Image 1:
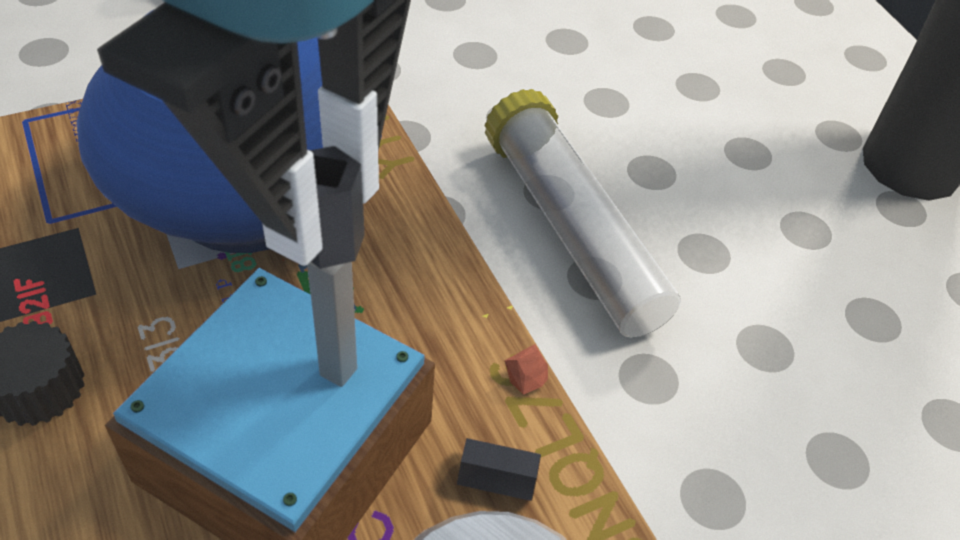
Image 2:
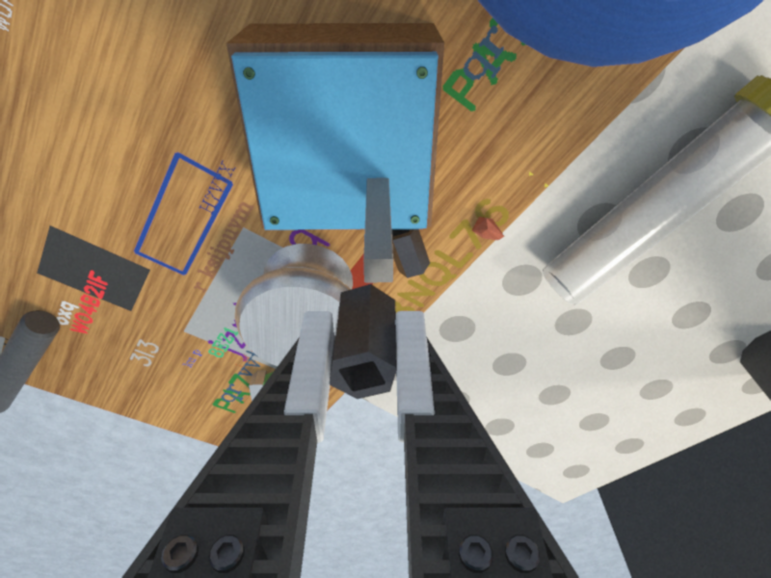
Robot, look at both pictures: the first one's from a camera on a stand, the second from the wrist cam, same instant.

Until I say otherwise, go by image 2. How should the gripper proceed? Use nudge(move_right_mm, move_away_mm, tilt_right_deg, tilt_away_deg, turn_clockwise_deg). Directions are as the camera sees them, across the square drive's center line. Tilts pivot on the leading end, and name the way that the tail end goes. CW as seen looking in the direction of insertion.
nudge(3.9, -4.3, 1, 0, 20)
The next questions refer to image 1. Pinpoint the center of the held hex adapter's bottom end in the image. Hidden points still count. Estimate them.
[330, 243]
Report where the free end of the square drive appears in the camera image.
[329, 258]
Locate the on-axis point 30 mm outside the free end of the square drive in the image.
[323, 184]
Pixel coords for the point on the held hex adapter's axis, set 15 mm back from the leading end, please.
[327, 205]
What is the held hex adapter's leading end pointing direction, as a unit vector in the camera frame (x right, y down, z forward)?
[-0.07, 0.63, 0.77]
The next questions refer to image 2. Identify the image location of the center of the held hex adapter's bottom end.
[365, 307]
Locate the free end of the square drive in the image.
[378, 271]
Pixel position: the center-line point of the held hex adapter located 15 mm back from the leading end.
[364, 342]
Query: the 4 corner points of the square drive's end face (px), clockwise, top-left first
[363, 259], [393, 258], [392, 282], [364, 282]
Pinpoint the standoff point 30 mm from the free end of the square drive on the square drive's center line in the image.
[379, 336]
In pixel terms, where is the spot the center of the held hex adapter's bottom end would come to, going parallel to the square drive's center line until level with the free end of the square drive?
[366, 281]
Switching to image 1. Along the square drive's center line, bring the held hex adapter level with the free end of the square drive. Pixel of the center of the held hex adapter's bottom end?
[332, 273]
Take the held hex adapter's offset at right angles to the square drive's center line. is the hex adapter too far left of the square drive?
no
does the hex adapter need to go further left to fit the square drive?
yes
